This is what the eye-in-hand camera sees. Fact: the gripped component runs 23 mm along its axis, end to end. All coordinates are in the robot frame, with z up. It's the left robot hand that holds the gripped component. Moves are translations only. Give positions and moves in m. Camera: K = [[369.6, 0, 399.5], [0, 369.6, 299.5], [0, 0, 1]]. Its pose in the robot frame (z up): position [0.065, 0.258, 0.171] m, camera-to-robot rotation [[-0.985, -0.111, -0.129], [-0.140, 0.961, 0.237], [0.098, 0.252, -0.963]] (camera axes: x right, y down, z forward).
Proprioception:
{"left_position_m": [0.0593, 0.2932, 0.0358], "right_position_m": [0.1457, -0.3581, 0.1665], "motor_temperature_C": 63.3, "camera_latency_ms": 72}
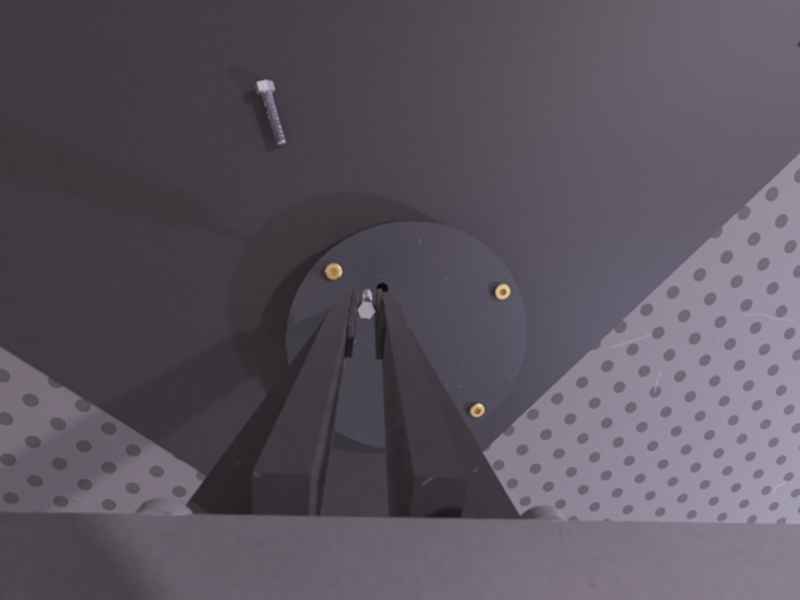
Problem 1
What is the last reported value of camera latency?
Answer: 72 ms

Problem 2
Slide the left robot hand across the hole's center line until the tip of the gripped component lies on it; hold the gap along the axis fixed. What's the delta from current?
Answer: [-0.0066, -0.0014, 0.0000]
